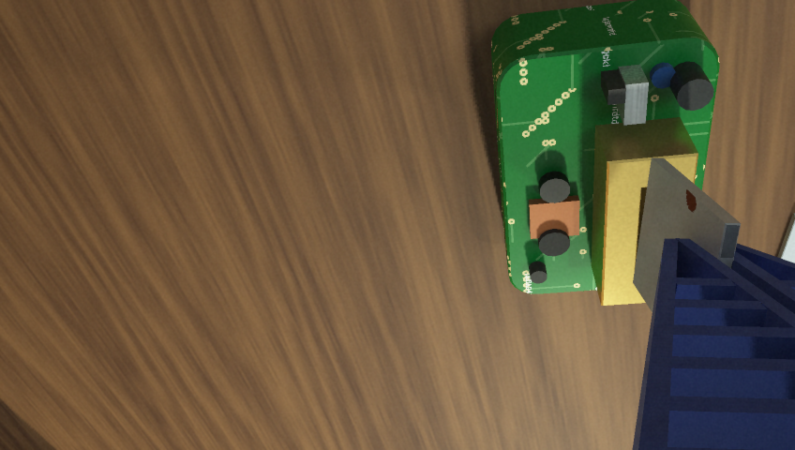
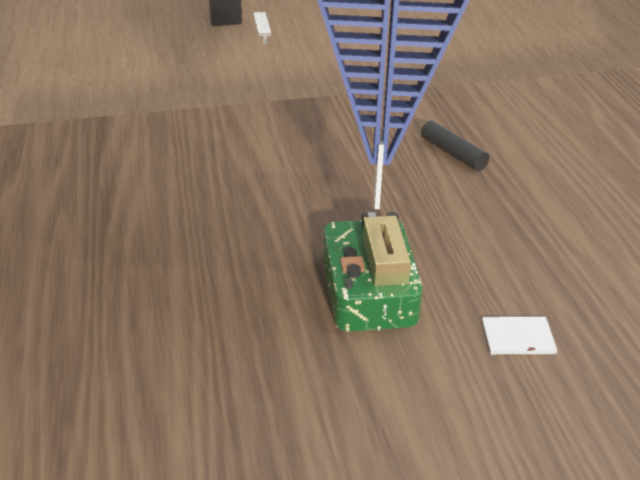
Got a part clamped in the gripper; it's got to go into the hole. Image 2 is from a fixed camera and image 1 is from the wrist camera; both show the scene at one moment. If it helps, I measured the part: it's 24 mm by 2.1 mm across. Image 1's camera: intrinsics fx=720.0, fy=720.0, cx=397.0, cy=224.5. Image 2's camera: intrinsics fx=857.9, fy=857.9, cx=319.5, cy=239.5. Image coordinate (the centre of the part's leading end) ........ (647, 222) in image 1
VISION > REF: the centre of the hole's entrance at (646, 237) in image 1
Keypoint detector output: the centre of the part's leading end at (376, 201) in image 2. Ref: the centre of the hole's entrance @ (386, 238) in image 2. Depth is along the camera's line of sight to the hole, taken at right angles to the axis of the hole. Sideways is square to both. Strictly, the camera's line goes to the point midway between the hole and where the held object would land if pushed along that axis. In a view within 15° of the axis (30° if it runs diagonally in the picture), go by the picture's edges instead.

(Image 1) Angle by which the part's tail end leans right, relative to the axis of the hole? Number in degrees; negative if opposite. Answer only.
9
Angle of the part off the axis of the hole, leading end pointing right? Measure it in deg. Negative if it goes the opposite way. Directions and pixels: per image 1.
-9
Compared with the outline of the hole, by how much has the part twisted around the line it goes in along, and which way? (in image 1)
Clockwise, 9°.
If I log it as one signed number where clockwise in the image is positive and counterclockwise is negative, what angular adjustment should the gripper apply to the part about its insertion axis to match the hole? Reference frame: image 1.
-9°
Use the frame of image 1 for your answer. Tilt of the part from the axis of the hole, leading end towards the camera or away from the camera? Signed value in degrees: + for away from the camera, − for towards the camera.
15
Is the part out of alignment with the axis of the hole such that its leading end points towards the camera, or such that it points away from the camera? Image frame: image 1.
Away
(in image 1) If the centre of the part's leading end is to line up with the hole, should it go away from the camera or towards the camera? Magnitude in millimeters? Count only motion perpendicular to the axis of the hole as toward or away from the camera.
14.7 mm away
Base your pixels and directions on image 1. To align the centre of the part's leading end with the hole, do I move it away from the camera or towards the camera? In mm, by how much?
14.7 mm away
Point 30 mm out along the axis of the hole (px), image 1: (684, 347)
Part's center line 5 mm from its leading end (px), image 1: (656, 232)
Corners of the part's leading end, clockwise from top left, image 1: (651, 157), (663, 157), (643, 282), (632, 282)
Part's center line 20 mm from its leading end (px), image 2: (379, 163)
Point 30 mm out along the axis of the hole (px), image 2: (390, 188)
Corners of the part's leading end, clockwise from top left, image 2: (373, 194), (377, 195), (379, 209), (374, 208)
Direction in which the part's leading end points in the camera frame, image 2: [-0.04, 0.94, 0.34]
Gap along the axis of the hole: 12.6 mm
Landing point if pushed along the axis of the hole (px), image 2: (375, 222)
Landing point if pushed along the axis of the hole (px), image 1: (632, 181)
